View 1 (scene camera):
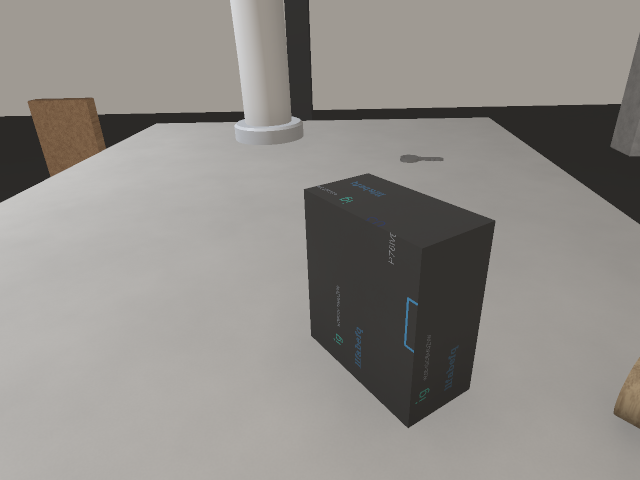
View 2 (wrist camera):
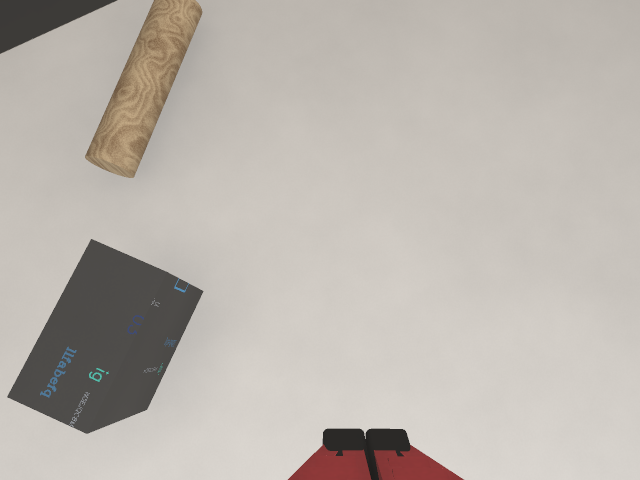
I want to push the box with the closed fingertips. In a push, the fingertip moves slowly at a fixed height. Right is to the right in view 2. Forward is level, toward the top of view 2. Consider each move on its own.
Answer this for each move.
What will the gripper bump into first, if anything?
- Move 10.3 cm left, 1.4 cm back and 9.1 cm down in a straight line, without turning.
Nothing
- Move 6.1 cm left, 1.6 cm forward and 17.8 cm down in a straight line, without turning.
The box
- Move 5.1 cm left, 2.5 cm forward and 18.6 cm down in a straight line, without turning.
The box
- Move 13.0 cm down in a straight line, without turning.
Nothing
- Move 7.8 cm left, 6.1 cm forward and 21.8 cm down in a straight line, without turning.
The box
